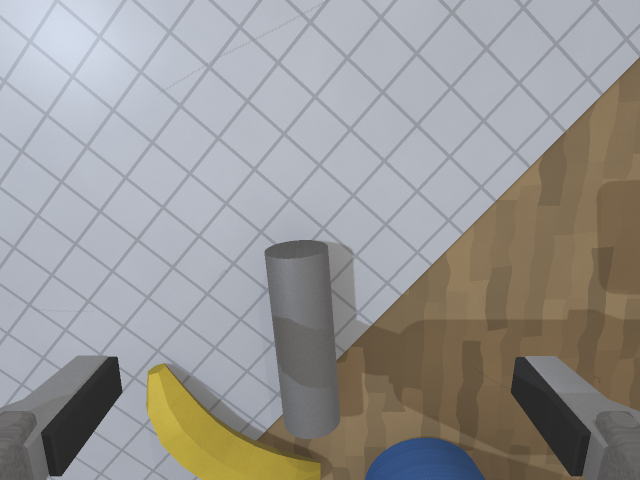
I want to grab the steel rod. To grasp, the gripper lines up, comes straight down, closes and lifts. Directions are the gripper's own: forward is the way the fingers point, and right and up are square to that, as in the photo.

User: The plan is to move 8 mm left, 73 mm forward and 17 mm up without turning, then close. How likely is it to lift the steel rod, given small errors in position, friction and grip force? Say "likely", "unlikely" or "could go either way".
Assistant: could go either way

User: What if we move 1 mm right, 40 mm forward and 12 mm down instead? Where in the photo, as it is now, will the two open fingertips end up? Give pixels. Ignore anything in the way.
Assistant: (177, 339) and (462, 339)

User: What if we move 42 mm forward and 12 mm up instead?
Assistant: (170, 275) and (463, 276)

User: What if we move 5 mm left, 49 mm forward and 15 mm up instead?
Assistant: (162, 260) and (445, 260)

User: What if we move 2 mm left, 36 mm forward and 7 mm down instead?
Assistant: (163, 331) and (457, 332)
